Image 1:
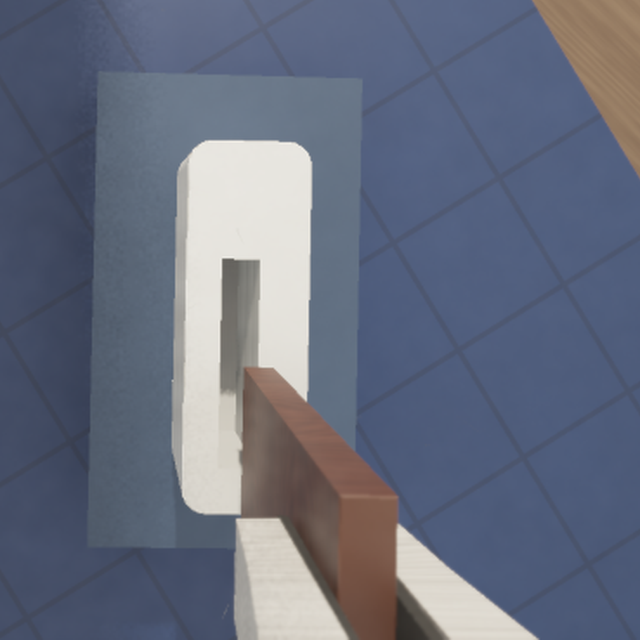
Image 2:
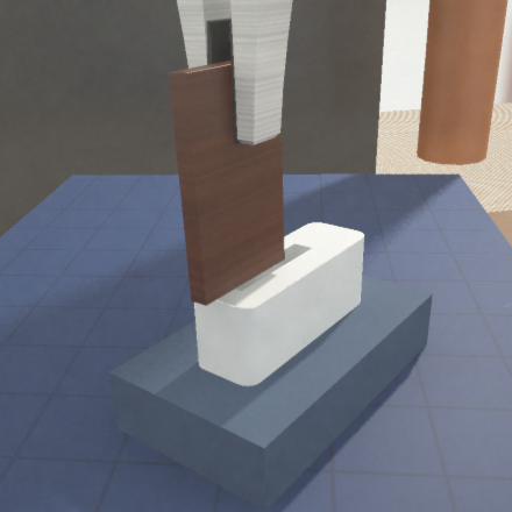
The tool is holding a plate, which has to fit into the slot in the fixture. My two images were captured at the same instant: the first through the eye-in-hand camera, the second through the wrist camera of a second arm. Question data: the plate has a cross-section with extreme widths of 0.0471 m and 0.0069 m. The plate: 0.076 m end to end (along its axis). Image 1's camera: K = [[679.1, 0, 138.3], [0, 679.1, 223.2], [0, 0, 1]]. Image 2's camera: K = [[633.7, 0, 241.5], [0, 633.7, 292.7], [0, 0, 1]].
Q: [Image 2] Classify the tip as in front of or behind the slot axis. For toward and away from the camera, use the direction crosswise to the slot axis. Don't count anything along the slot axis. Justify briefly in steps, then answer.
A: Image 2: tip at x=241, y=279, slot at x=270, y=265
Image 1: tip at x=256, y=470, slot at x=239, y=363
Let g be the gap along the axis, d the offset away from image 2's camera, and s the offset to the right in image 2
s ≈ -11.3 mm
In image 2 it looks -4.9 mm out along the axis: 0.91 g + 0.41 d + 0.01 s = -4.9
In image 1 it looks 20.2 mm out along the axis: 0.25 g - 0.96 d + 0.08 s = 20.2
Solving: g = 4.2 mm, d = -20.9 mm
Answer: In front
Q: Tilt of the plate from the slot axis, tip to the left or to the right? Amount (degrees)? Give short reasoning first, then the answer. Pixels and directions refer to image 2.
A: Tip at x=241, y=279
50 mm back along its center line: x=232, y=144
If it were straight, that would be at x=235, y=144
The difference has a component of 3.3 px to the left
At about 2.99 px/mm, that's 3.3 / 2.99 = 1.1 mm
Its rear end leans asin(1.1 / 50) = 1° that way, so its tip points to the right
Answer: Right, 1°
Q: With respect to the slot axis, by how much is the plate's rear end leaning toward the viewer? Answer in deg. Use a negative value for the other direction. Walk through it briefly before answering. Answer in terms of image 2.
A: Tip at x=241, y=279
50 mm back along its center line: x=232, y=144
If it were straight, that would be at x=235, y=144
The difference has a component of 0.6 px away from the viewer
At about 0.73 px/mm, that's 0.6 / 0.73 = 0.8 mm
Its rear end leans asin(0.8 / 50) = 1° that way, so its tip points toward the viewer
Answer: -1
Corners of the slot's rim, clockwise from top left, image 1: x=221, y=258, x=260, y=259, x=256, y=469, x=217, y=468
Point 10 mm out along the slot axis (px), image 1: x=246, y=372
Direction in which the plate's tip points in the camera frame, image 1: [0.00, 0.01, 1.00]
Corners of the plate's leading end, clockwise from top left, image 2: x=191, y=301, x=270, y=256, x=285, y=259, x=206, y=306
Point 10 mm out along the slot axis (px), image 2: x=269, y=242
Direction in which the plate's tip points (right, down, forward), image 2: [0.05, 0.90, 0.44]
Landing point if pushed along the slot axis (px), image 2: x=241, y=289
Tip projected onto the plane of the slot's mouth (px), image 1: x=253, y=463
